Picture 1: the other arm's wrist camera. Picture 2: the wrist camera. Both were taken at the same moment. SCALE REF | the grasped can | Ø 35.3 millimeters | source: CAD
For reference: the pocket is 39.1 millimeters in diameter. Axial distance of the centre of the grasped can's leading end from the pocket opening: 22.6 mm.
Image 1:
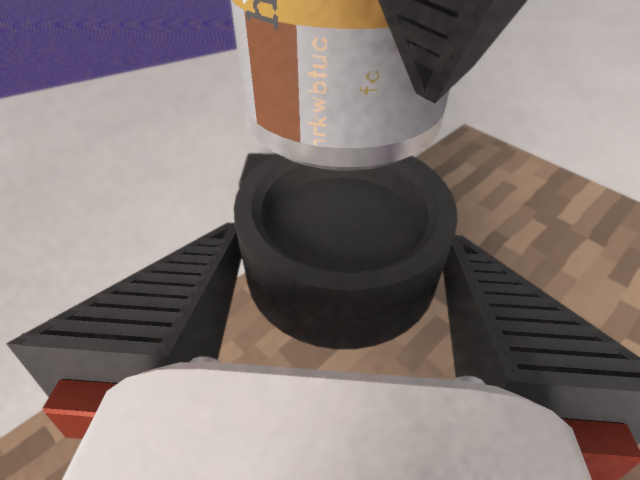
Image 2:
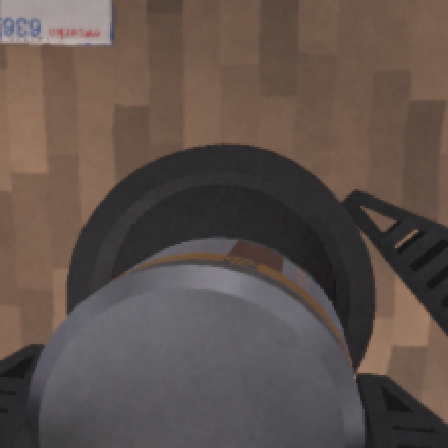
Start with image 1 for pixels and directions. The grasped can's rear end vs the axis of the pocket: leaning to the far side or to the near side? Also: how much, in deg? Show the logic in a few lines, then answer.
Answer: Leading end at [343, 122]
10 mm back along its center line: [345, 68]
If it were straight, that would be at [345, 69]
The difference has a component of 1.2 px to the far side
At about 2.65 px/mm, that's 1.2 / 2.65 = 0.5 mm
Its rear end leans asin(0.5 / 10) = 3° that way, so its leading end points to the near side
=> Far side, 3°

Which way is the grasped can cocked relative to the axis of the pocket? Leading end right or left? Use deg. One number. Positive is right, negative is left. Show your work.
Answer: Leading end at [343, 122]
10 mm back along its center line: [345, 68]
If it were straight, that would be at [345, 69]
The difference has a component of 0.2 px left
At about 5.9 px/mm, that's 0.2 / 5.9 = 0.0 mm
Its rear end leans asin(0.0 / 10) = 0° that way
=> 0

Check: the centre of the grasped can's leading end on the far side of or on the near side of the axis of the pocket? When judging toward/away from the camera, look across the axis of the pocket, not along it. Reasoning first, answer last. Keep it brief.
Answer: Leading end at [343, 122], pocket at [344, 200]
Gap along the axis ≈ 22.6 mm
Pushed straight in, it lands at [338, 211]
Its miss has a component of 10.7 px to the near side
Scale that way ≈ 2.94 px/mm
Offset = 10.7 / 2.94 = 3.6 mm
=> Near side
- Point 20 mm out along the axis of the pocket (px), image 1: [349, 124]
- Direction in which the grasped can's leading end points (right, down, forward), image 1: [0.00, 0.72, 0.69]
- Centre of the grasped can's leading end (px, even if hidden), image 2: [218, 363]
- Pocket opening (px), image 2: [217, 307]
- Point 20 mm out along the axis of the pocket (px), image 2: [209, 334]
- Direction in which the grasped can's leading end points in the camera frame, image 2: [0.15, -0.27, 0.95]
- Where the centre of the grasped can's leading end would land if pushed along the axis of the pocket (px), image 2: [226, 328]

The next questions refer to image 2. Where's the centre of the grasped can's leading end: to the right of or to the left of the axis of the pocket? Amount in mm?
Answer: Right, 1.6 mm

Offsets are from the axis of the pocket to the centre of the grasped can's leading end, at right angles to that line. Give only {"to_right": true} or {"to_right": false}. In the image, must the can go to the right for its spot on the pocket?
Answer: {"to_right": false}
